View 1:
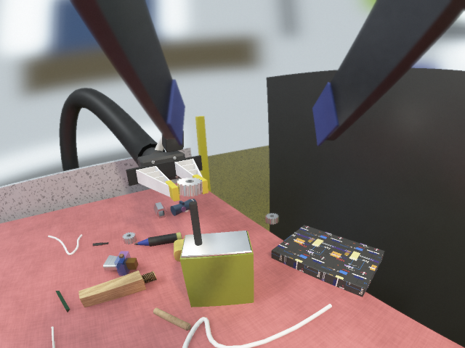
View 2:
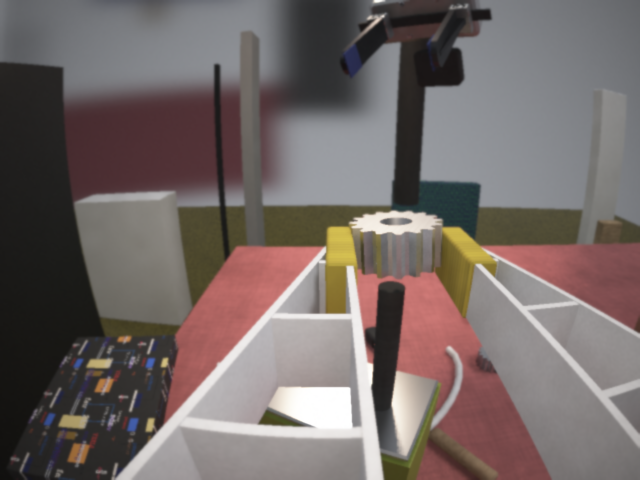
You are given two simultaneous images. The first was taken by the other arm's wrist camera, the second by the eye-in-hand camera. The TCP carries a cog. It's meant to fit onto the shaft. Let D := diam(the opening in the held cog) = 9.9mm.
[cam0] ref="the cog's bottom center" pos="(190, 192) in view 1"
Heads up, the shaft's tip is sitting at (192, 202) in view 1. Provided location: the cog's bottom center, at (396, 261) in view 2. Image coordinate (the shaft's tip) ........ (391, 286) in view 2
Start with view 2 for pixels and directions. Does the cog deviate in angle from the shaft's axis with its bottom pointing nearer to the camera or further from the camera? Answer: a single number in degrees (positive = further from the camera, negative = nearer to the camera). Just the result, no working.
-2
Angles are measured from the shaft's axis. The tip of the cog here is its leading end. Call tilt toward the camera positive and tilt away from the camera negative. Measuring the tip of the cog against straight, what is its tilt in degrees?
+2°
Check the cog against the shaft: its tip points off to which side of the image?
Right
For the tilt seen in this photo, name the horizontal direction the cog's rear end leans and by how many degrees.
Left, 4°
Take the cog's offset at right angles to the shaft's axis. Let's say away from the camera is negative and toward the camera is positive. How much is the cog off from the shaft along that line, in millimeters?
+5 mm
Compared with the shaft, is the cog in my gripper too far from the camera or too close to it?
It's too close to the camera.
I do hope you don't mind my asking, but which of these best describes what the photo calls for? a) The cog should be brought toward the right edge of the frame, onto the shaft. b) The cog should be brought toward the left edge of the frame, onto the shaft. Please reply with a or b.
b
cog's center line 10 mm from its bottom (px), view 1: (189, 183)
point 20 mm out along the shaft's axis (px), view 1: (190, 186)
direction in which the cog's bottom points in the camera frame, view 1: [-0.02, 0.95, 0.30]
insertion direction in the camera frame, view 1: [0.06, 0.95, 0.30]
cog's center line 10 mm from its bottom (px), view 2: (396, 230)
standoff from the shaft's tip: 11 mm
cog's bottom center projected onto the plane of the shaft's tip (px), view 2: (394, 294)
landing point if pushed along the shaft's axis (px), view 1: (191, 201)
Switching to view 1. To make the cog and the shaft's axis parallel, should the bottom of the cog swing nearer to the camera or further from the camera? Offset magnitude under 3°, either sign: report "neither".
neither
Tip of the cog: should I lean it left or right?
Right.
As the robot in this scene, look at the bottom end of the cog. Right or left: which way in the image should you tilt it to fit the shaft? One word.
right
